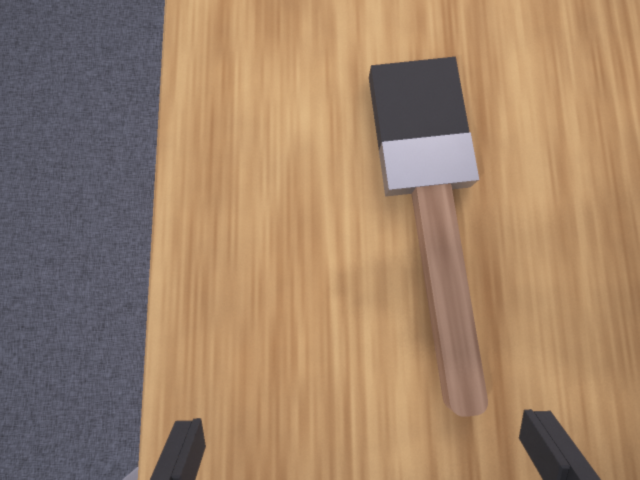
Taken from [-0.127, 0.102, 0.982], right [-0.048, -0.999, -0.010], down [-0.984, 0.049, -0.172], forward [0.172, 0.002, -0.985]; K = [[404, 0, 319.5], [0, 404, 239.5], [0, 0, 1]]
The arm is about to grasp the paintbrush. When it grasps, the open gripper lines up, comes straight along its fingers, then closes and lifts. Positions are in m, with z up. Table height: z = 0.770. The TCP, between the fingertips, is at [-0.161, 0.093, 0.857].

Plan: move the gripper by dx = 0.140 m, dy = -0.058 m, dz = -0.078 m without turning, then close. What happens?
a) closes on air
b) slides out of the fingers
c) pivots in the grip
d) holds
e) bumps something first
d

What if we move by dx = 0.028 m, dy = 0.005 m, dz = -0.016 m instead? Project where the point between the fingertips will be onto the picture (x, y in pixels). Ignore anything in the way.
[338, 328]

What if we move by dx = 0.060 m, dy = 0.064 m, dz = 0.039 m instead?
[70, 205]

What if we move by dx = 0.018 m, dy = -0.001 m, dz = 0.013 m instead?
[367, 368]

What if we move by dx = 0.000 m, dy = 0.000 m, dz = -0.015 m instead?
[357, 414]

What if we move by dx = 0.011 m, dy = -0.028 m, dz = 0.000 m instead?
[455, 382]

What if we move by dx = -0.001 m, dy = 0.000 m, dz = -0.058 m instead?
[349, 392]

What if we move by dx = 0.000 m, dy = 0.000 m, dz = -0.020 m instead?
[356, 410]
